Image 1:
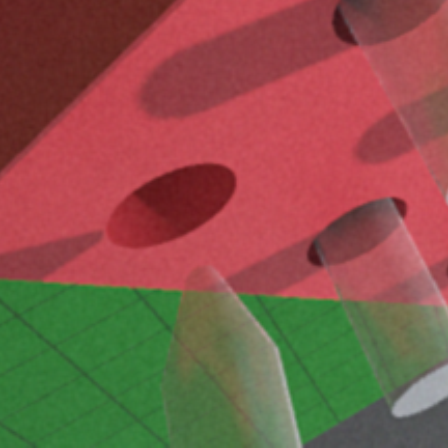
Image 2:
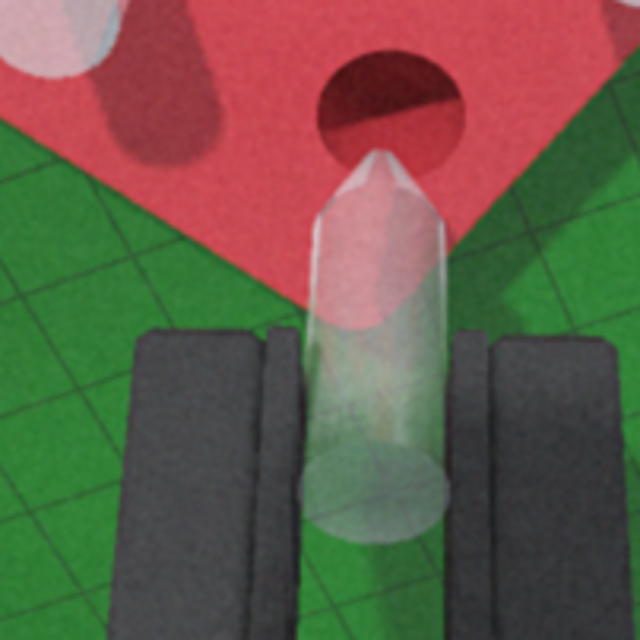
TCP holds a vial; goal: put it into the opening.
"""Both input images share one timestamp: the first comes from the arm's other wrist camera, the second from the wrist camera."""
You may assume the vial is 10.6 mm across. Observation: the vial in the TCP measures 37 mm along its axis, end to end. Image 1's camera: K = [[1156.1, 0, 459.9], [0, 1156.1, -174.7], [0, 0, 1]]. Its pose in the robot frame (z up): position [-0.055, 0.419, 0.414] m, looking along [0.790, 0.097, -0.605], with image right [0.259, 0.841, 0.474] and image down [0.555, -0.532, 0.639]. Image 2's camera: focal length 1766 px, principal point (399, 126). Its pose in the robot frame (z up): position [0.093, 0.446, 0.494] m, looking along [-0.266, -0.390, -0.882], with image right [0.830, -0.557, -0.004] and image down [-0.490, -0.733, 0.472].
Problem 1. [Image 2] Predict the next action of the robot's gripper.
Swing the vial's tail end 9° to the near side, pivoting on its tip. Then guide it straight in.
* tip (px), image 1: (200, 273)
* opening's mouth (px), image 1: (173, 206)
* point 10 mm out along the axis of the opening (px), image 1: (207, 294)
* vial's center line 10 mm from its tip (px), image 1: (221, 375)
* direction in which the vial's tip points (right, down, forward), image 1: [-0.34, -0.65, 0.68]
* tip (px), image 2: (380, 162)
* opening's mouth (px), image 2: (391, 117)
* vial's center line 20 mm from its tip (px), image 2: (377, 324)
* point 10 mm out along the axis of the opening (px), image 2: (390, 172)
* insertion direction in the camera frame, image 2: [0.00, -0.47, 0.88]
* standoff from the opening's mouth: 8.1 mm
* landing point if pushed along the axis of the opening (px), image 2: (381, 117)
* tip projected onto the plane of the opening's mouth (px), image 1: (173, 202)
